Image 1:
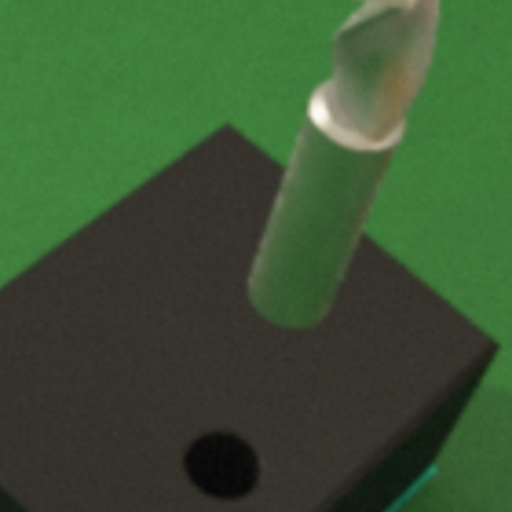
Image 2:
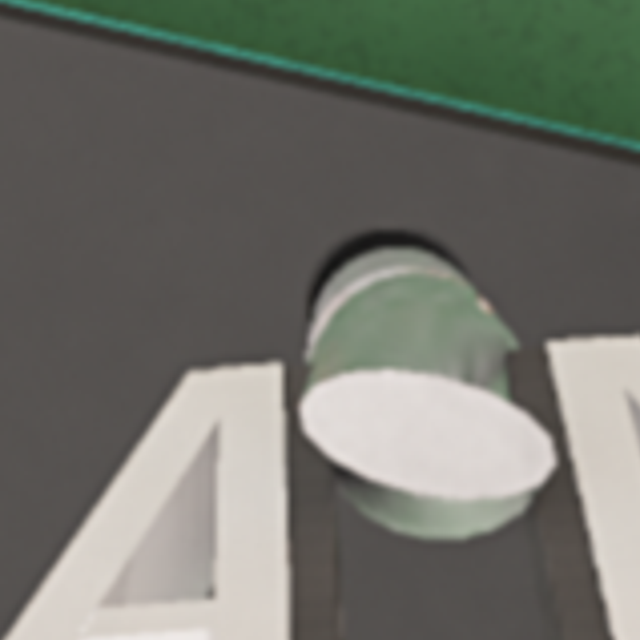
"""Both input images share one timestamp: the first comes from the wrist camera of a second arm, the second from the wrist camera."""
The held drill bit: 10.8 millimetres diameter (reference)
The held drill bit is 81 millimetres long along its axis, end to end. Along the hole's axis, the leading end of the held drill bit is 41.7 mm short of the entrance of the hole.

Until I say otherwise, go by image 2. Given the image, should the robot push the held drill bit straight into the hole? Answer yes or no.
Yes. It's lined up and straight, so push it straight in.
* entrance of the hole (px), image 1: (223, 463)
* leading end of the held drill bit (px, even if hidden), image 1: (287, 297)
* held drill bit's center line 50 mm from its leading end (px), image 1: (393, 20)
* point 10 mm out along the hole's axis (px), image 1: (237, 428)
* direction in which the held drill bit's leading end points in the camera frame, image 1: [-0.16, 0.50, 0.85]
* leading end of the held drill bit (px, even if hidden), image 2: (398, 335)
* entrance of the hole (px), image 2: (389, 306)
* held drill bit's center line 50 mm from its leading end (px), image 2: (413, 387)
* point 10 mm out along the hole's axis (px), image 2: (391, 313)
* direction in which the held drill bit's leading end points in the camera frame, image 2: [0.03, 0.07, 1.00]
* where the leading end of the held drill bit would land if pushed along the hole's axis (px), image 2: (389, 305)
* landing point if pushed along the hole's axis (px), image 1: (224, 464)
